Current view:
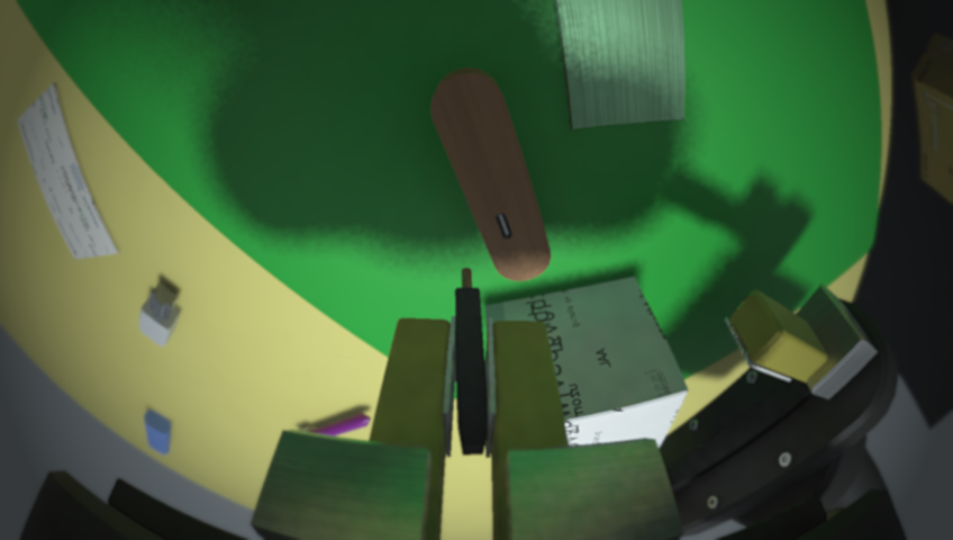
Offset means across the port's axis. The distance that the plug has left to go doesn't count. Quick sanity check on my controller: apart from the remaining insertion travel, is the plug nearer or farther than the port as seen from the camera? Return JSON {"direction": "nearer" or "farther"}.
{"direction": "farther"}
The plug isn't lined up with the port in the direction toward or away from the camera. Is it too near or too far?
Too far
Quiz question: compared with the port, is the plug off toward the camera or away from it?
Away from it
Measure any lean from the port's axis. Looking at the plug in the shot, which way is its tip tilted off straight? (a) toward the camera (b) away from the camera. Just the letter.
a
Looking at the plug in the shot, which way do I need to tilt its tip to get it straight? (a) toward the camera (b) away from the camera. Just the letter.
b
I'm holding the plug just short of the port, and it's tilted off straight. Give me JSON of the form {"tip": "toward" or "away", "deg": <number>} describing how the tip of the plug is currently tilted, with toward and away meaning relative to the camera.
{"tip": "toward", "deg": 7}
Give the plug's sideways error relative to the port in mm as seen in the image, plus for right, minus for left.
-10.8 mm
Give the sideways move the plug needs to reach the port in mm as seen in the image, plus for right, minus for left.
+10.8 mm
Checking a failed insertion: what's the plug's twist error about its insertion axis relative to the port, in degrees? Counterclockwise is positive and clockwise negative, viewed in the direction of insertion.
-21°
